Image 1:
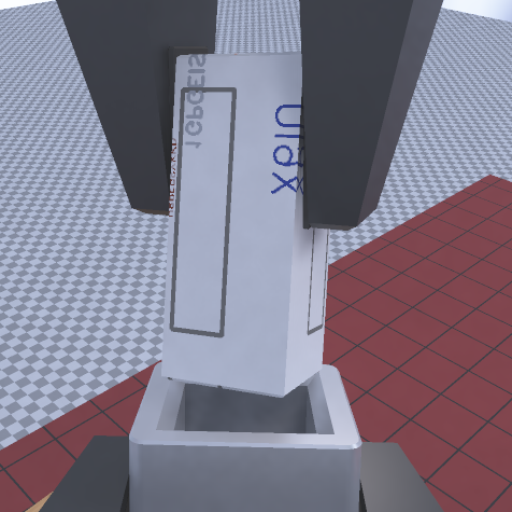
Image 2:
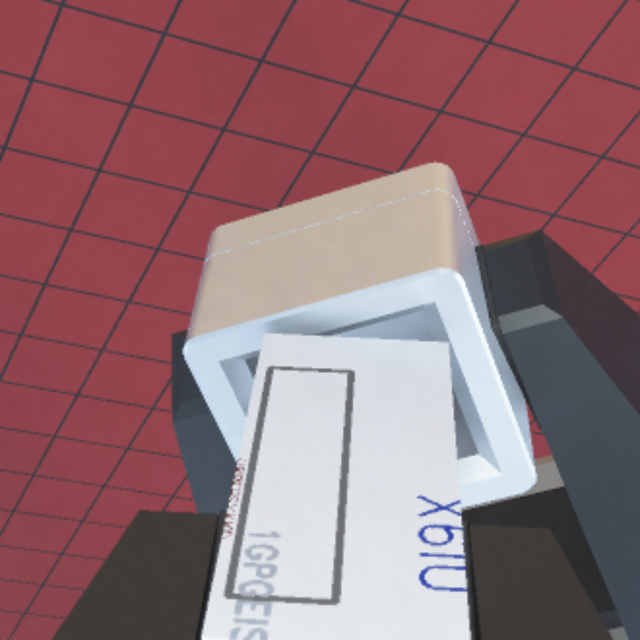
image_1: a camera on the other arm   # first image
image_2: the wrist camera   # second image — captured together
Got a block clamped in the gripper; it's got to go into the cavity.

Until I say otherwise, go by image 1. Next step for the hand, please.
Tilt the block's tail end 2 degrees left and 7 degrees toward the camera, pivoting on its tip. Turn it 21 degrees counterclockwise, as seen from its tail end. Shift the block 2.6 mm toward the camera. Then push it straight in.
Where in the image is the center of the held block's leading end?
(245, 375)
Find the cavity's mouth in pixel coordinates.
(245, 397)
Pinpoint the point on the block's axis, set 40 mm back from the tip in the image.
(259, 116)
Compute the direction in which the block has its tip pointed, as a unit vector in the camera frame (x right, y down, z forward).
[-0.05, 1.00, 0.06]
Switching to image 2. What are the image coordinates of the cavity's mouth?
(363, 419)
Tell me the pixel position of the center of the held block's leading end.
(353, 415)
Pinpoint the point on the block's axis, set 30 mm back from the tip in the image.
(341, 599)
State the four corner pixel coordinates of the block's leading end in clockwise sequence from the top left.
(269, 335), (443, 344), (433, 493), (266, 484)
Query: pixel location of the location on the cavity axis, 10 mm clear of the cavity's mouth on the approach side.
(361, 480)
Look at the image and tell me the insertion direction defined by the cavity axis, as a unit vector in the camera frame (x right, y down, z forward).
[0.05, -0.46, 0.89]
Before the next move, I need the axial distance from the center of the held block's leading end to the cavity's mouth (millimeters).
2.5 mm
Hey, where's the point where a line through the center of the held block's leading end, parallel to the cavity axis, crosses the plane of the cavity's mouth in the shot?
(353, 401)
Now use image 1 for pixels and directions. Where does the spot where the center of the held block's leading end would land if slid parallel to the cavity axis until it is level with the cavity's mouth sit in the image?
(244, 390)
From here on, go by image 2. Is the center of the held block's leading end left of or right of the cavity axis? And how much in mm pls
left, 1.1 mm
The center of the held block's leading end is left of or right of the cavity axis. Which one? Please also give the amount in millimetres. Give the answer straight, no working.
left, 1.1 mm
